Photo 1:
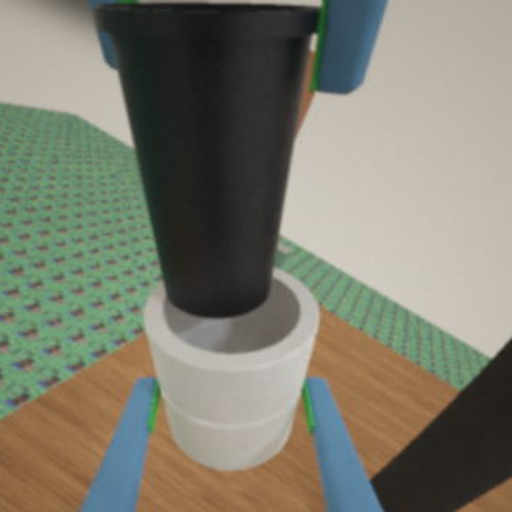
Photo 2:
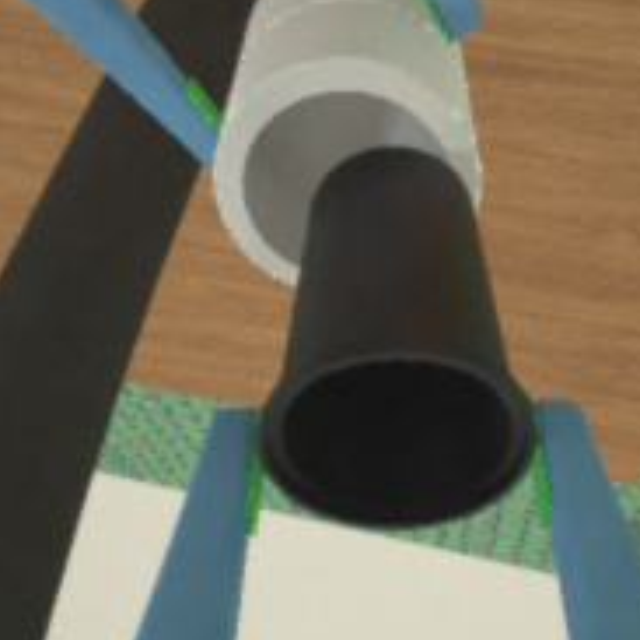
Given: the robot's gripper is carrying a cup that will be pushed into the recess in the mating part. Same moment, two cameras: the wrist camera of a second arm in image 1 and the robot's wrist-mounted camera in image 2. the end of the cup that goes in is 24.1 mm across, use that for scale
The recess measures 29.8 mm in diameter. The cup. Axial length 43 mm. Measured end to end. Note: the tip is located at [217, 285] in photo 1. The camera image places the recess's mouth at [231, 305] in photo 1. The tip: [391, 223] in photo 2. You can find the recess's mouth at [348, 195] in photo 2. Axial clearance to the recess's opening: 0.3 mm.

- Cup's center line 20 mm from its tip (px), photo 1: [215, 191]
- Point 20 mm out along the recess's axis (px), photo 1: [232, 209]
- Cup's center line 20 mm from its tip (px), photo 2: [393, 314]
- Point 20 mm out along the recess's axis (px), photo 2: [344, 286]
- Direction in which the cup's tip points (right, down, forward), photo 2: [0.00, -0.77, 0.64]
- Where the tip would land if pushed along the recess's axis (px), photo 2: [391, 222]
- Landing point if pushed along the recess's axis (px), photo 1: [217, 286]

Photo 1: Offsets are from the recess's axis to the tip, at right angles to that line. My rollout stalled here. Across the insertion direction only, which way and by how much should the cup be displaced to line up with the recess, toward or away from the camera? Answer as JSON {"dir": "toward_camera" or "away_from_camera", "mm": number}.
{"dir": "toward_camera", "mm": 7.0}

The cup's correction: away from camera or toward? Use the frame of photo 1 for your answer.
Toward the camera.

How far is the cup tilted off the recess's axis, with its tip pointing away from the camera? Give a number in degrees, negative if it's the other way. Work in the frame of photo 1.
0

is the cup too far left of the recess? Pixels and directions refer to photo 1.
yes

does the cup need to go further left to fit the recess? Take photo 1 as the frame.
no

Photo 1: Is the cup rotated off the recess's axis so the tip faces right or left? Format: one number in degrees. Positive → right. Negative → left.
0
